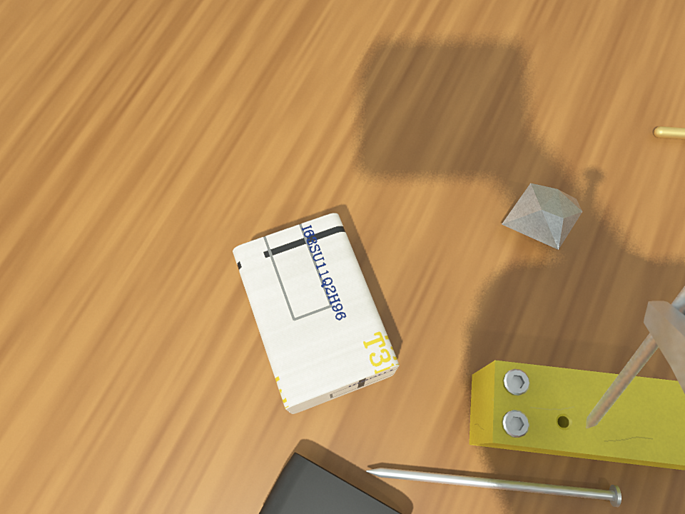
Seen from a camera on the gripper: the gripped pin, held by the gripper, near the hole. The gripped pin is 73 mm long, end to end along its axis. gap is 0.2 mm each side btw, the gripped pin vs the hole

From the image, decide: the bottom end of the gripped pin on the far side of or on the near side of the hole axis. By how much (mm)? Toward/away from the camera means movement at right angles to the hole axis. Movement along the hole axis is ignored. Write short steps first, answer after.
Leading end at [586, 427], hole at [564, 421]
Gap along the axis ≈ 7.3 mm
Pushed straight in, it lands at [575, 429]
Its miss has a component of 9.5 px to the far side
Scale that way ≈ 3.83 px/mm
Offset = 9.5 / 3.83 = 2.5 mm
Final answer: far side, 2.5 mm

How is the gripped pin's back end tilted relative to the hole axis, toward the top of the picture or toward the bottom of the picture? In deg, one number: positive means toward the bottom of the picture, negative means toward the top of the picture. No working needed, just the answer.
-21

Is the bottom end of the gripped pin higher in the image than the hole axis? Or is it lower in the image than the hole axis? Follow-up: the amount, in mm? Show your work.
Leading end at [586, 427], hole at [564, 421]
Gap along the axis ≈ 7.3 mm
Pushed straight in, it lands at [575, 429]
Its miss has a component of 8.8 px toward the bottom of the picture
Scale that way ≈ 4.14 px/mm
Offset = 8.8 / 4.14 = 2.1 mm
Final answer: lower, 2.1 mm

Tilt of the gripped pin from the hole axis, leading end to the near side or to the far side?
near side
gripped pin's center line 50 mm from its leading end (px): [677, 309]
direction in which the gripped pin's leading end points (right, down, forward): [-0.01, 0.65, 0.76]
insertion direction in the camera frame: [-0.01, 0.32, 0.95]
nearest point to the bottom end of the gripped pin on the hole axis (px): [574, 420]
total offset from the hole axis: 3.3 mm
